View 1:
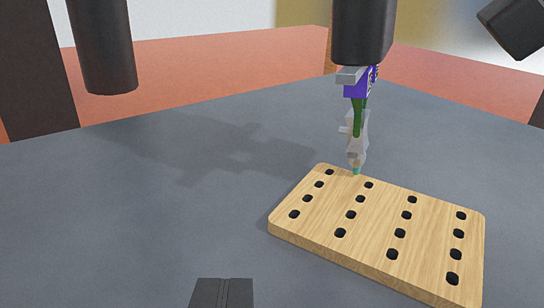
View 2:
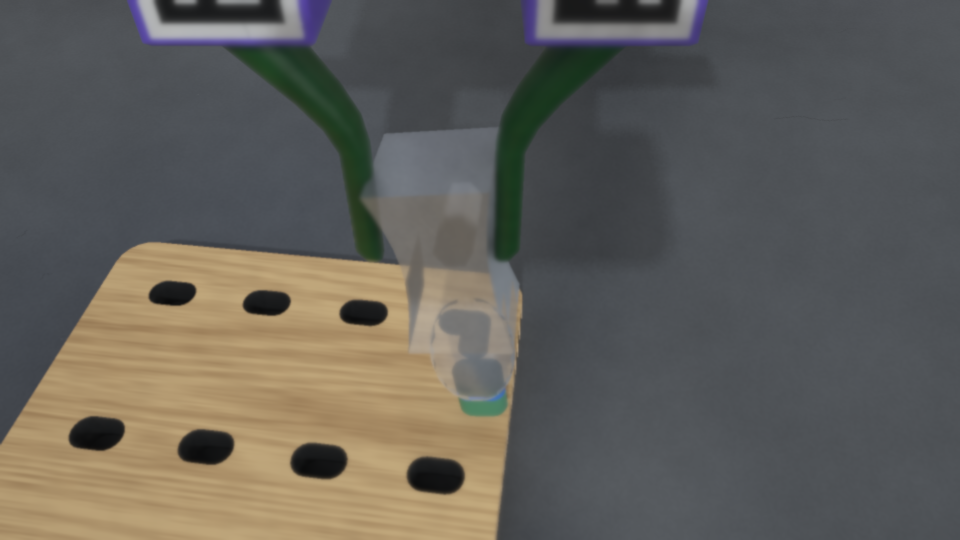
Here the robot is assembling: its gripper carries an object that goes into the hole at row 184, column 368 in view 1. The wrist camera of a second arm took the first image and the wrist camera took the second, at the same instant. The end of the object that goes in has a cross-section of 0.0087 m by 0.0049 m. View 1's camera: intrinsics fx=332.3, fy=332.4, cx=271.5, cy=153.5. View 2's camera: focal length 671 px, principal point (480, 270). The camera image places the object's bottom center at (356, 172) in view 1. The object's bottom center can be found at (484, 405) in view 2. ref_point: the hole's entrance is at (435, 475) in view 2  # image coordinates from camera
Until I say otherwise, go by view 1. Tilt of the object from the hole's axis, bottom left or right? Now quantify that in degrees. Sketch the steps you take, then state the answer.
Bottom at (356, 172)
30 mm back along its center line: (357, 140)
If it were straight, that would be at (363, 139)
The difference has a component of 5.4 px left
At about 1.35 px/mm, that's 5.4 / 1.35 = 4.0 mm
Its tail end leans asin(4.0 / 30) = 8° that way, so its bottom points right
Answer: Right, 8 deg

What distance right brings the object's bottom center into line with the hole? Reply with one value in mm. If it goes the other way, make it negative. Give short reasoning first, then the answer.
Bottom at (356, 172), hole at (368, 184)
Gap along the axis ≈ 3.4 mm
Pushed straight in, it lands at (355, 175)
Its miss has a component of 14.5 px left
Scale that way ≈ 1.3 px/mm
Offset = 14.5 / 1.3 = 11.2 mm
Answer: 11.2

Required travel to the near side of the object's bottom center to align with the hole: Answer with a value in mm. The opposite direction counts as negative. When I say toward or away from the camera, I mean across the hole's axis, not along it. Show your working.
View 1: bottom at (356, 172), hole at (368, 184)
View 2: bottom at (484, 405), hole at (435, 475)
Let g be the gap along the axis, d the offset away from view 1's camera, and s the offset to the right in view 1
s ≈ -11.2 mm
In view 1 it looks 7.7 mm out along the axis: 0.84 g + 0.54 d + 0.01 s = 7.7
In view 2 it looks 10.7 mm across the axis (right is positive): 0.99 d - 0.14 s = 10.7
Solving: g = 3.4 mm, d = 9.2 mm
Answer: 9.2

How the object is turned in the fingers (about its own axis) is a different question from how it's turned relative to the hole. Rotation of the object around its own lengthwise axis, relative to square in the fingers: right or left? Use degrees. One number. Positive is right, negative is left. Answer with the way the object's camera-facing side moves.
-6

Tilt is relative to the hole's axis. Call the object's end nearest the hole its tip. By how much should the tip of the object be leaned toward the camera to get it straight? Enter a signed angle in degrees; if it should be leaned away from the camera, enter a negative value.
6°

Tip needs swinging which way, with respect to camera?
Toward the camera.

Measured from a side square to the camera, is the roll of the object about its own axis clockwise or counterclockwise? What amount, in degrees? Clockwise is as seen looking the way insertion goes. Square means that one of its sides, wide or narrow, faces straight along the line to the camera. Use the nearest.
Hard to tell from this view: probably between 48 deg clockwise and 9 deg clockwise. A closer look or another angle would help.
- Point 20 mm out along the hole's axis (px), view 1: (373, 163)
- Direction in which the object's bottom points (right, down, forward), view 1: [0.12, 0.83, 0.54]
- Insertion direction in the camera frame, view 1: [-0.04, 0.87, 0.50]
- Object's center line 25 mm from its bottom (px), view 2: (464, 311)
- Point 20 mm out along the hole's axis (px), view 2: (427, 421)
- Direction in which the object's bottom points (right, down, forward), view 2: [0.13, 0.73, 0.67]
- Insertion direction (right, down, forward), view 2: [0.01, 0.64, 0.77]
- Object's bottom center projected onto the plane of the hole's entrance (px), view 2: (484, 414)

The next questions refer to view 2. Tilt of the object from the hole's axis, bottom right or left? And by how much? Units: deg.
Right, 6 deg
